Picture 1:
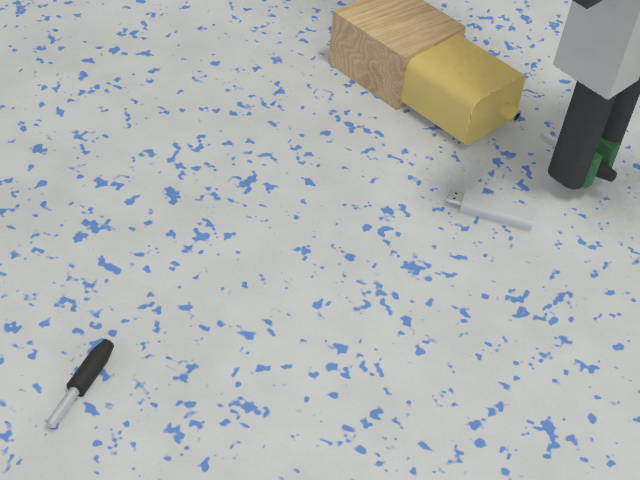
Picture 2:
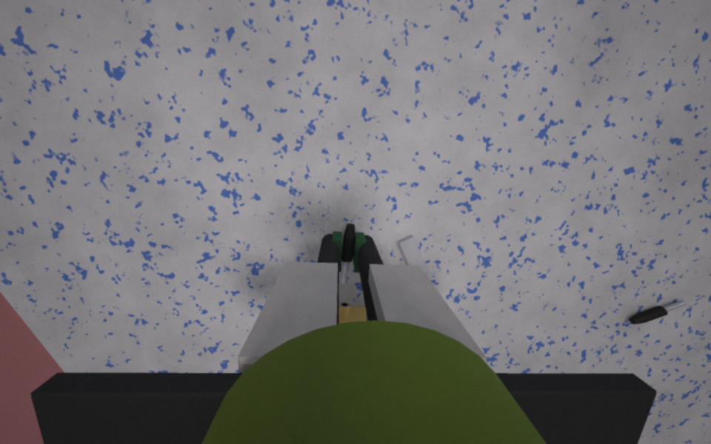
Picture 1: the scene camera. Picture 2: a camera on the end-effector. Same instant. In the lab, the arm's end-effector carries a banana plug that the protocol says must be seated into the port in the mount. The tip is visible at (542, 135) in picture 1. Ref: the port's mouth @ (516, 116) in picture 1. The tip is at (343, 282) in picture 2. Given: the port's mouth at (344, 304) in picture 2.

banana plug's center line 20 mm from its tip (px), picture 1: (574, 154)
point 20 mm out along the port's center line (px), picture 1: (549, 137)
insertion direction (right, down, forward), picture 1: [-0.69, -0.55, 0.47]
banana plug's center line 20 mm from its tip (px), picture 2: (347, 256)
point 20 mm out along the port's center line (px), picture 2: (346, 278)
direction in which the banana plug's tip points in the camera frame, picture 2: [-0.12, 0.93, 0.34]
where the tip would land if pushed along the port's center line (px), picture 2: (342, 303)
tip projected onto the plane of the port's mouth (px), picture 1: (517, 119)
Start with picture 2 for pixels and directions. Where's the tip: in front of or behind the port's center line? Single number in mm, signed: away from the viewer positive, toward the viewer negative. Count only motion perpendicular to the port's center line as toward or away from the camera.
2
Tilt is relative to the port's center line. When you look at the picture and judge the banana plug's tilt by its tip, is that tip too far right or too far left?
The tip is too far left.
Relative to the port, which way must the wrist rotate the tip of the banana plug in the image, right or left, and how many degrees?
Right, 3 degrees
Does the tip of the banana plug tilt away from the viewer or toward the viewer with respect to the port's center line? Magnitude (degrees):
6° away
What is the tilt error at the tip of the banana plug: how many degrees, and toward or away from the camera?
6° away from the camera
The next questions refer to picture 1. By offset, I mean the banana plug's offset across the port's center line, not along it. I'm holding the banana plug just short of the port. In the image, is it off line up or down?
down
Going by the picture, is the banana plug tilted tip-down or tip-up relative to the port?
tip-down
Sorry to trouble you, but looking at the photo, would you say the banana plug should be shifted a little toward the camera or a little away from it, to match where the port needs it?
toward
